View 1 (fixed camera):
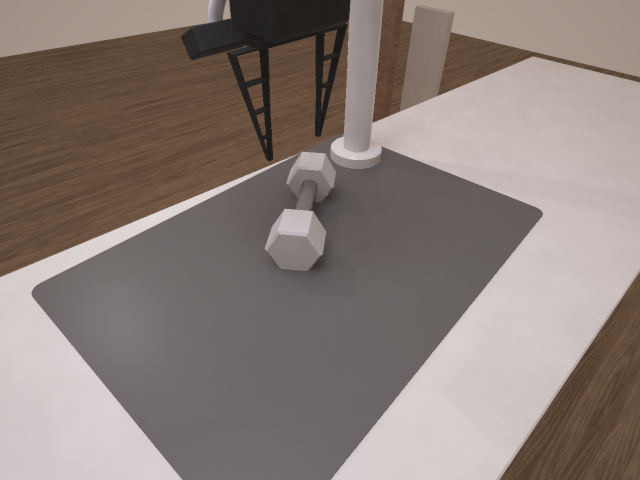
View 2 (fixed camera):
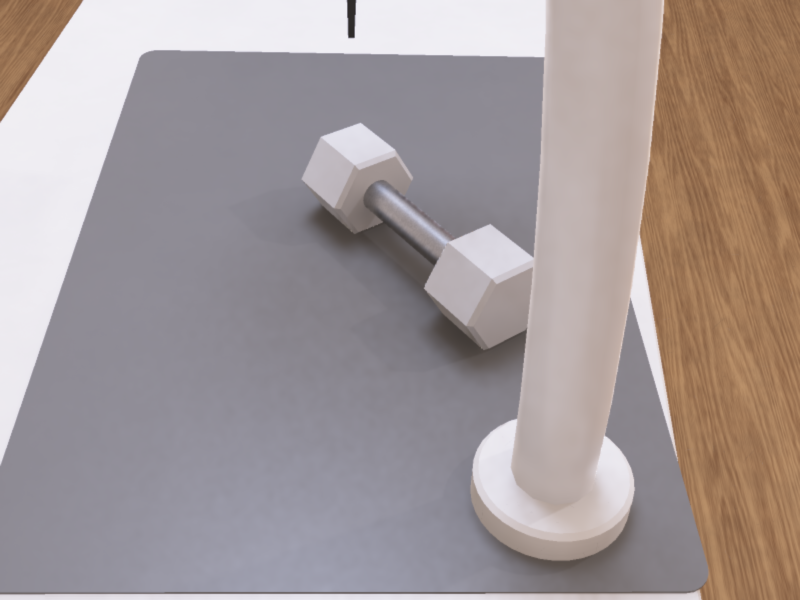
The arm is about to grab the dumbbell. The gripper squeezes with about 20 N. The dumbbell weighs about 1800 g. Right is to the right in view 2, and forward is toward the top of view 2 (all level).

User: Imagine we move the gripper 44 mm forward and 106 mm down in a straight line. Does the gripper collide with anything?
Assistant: Yes
